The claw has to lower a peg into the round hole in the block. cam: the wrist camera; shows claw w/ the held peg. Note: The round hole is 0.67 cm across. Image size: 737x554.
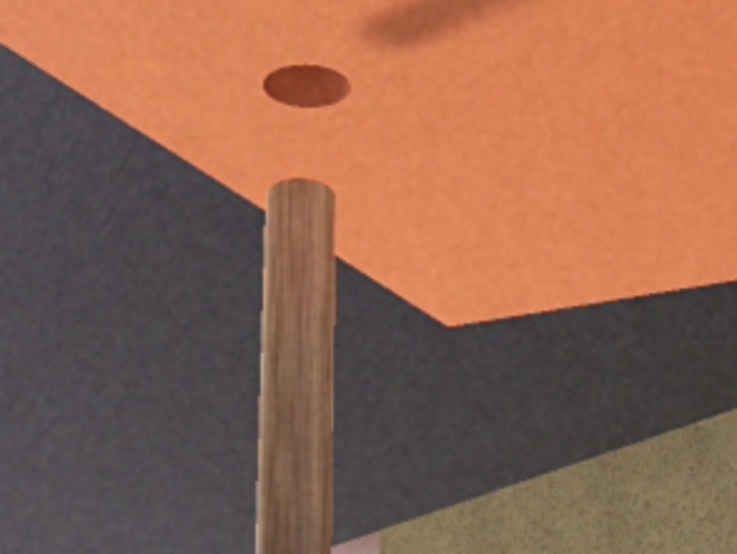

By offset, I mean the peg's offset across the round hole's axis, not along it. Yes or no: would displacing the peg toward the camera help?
No

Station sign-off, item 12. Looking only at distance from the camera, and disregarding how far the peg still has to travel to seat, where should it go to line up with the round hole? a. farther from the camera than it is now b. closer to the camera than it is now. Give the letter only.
a

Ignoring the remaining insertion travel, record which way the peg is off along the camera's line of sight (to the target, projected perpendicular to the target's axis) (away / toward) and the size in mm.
Toward, 1.8 mm
